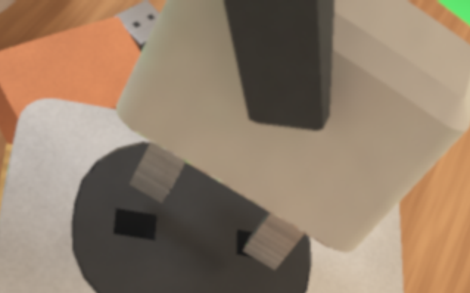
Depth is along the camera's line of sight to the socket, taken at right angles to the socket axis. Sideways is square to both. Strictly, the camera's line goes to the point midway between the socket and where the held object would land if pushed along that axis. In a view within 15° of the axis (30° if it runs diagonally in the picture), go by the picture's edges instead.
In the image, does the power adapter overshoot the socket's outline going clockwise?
Yes.

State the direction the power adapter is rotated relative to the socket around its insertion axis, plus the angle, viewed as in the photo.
clockwise, 24°

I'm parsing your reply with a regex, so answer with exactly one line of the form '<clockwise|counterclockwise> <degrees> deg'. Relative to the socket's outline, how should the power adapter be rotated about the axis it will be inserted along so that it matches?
counterclockwise 24 deg

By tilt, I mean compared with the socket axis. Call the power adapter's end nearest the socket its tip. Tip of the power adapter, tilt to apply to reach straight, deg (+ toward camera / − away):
-14°

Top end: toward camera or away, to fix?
toward
